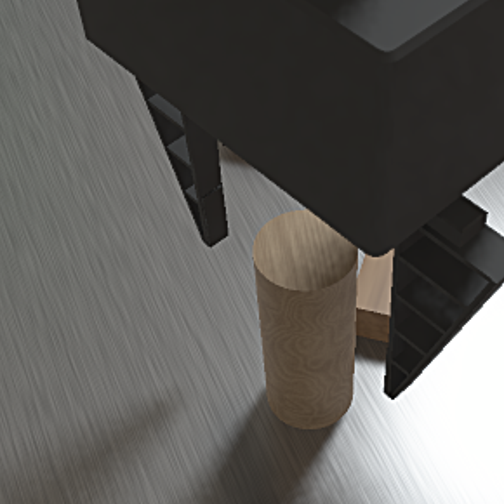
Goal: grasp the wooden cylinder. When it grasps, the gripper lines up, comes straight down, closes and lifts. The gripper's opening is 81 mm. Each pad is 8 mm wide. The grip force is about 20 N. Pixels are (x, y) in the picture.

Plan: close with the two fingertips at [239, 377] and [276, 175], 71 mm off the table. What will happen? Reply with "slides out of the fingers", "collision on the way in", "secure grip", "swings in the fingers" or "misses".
slides out of the fingers
